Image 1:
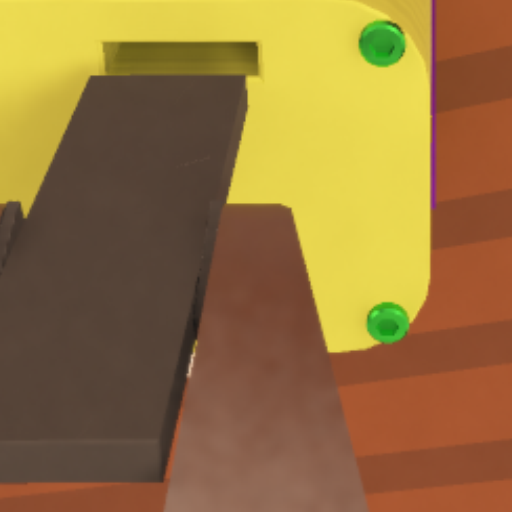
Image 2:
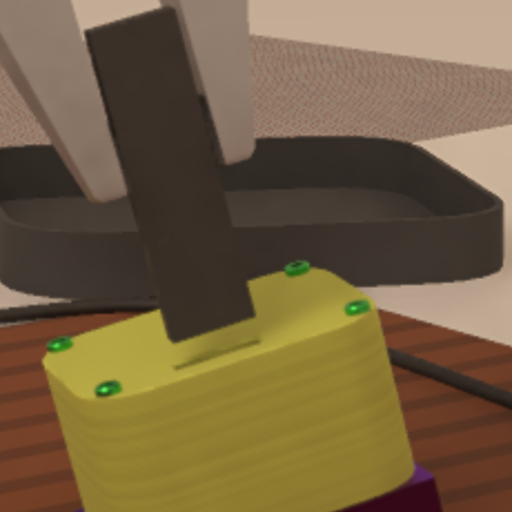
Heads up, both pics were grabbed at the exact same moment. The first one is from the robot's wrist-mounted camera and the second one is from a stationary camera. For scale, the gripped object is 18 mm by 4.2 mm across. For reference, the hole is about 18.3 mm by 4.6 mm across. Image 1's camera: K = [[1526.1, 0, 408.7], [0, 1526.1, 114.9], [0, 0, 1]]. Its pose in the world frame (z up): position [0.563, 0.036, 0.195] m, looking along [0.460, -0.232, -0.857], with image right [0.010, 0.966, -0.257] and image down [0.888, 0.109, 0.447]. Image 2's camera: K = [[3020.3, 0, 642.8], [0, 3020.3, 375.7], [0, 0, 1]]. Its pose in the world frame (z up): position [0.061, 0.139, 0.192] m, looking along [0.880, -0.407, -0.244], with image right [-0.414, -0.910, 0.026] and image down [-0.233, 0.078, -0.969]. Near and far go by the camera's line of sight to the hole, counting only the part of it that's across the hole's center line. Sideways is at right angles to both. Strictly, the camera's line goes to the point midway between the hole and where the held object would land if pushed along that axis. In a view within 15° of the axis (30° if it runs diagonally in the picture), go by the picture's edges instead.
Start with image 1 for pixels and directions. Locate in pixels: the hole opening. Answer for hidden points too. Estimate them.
(180,61)
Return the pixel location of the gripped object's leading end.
(169,90)
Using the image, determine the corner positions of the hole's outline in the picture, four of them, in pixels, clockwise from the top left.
(101,44), (256,43), (258,79), (105,79)
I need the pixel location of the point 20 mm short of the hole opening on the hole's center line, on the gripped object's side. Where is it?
(152,142)
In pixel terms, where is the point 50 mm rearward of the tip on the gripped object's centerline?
(85,343)
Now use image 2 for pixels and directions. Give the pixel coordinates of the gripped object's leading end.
(212,328)
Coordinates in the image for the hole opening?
(217,352)
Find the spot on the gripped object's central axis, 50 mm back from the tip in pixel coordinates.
(149,95)
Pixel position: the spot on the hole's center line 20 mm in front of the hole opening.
(193,260)
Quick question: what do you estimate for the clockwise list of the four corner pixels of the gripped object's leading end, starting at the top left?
(168,340), (250,312), (256,317), (173,344)
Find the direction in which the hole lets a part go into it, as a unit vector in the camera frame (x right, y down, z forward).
[0.19, 0.92, 0.33]
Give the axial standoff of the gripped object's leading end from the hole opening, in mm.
5 mm
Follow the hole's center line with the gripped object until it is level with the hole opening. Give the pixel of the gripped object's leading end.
(218,350)
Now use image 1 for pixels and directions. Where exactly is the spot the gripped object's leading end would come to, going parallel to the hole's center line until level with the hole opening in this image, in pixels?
(176,72)
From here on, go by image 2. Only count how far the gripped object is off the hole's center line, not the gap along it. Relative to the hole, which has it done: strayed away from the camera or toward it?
away
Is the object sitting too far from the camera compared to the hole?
Yes
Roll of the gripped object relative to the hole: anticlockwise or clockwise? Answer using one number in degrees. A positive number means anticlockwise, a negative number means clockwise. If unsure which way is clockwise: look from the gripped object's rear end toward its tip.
0
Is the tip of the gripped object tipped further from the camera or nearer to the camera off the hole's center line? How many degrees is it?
further, 1°
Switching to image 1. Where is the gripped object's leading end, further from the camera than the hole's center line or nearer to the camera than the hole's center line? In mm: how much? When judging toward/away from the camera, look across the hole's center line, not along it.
further, 2 mm
